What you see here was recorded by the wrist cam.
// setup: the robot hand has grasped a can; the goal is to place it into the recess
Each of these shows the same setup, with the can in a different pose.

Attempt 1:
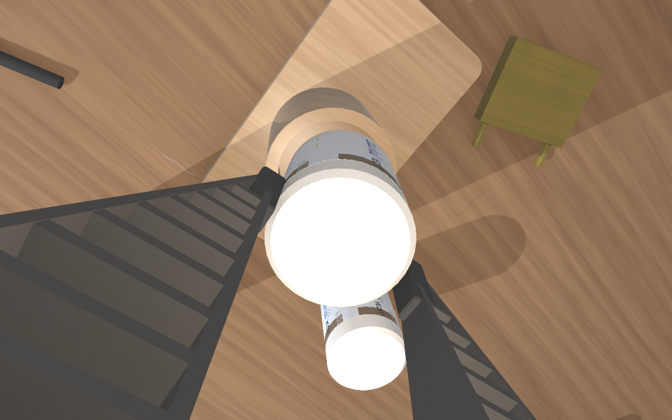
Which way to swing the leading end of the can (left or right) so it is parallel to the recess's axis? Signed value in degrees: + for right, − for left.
-5
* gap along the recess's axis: 8.5 mm

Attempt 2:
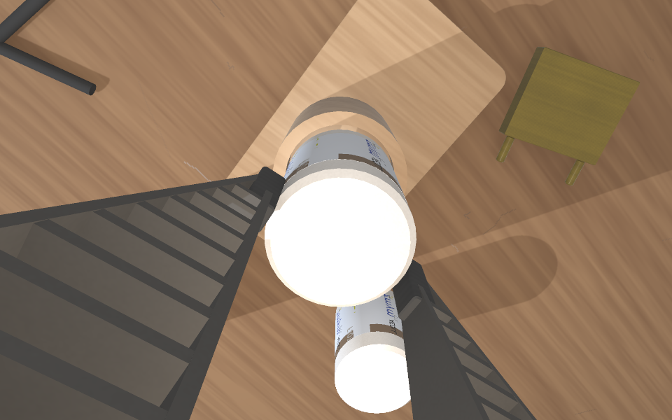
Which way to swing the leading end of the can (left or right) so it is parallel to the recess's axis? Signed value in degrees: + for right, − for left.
0
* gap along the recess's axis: 3.3 mm

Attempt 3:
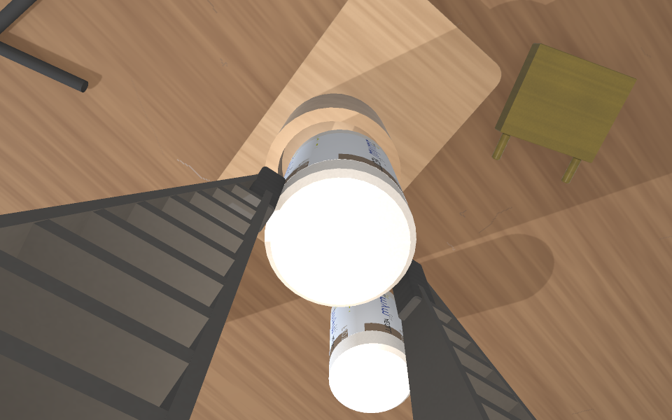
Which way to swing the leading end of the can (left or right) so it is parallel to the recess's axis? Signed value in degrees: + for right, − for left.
0
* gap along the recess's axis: 1.8 mm

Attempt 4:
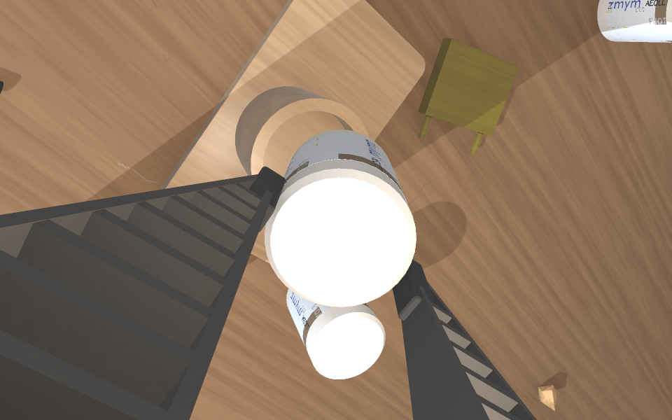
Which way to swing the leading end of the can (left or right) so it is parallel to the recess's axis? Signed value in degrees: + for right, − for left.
-20
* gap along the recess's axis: 20.8 mm

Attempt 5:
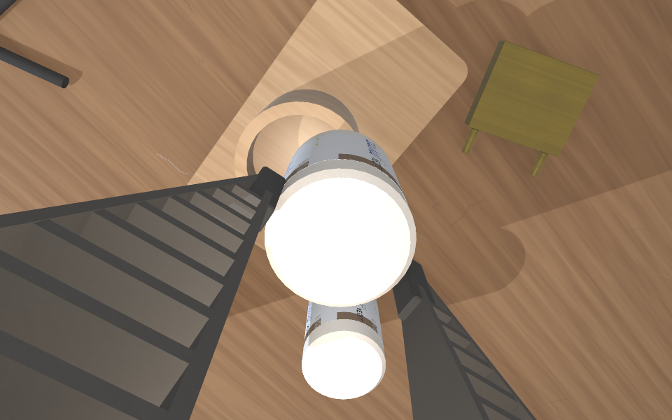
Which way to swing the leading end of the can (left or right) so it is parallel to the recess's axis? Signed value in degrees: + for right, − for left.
0
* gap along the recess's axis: 10.1 mm

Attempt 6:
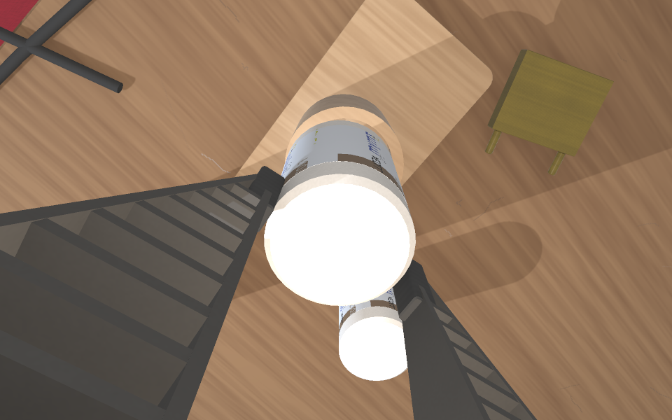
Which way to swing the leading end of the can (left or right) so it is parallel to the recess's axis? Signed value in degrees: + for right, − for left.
0
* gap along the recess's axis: 29.7 mm

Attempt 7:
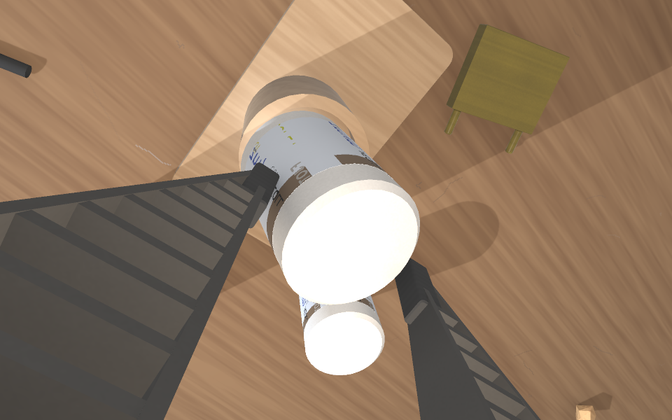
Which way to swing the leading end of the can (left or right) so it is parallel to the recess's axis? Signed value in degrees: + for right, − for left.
12
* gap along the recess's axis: 15.1 mm

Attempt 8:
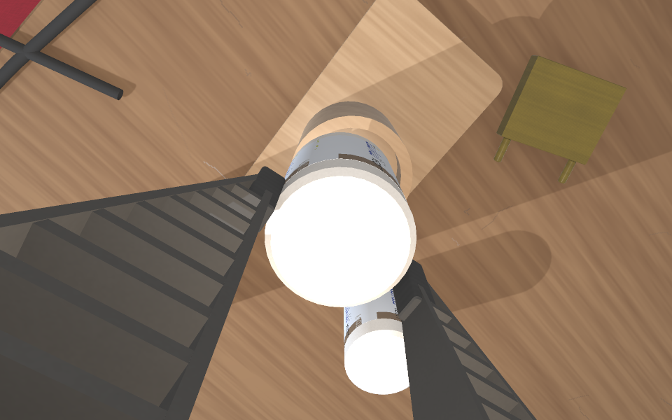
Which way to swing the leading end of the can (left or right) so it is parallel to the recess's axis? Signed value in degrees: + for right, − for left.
0
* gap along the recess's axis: 21.7 mm
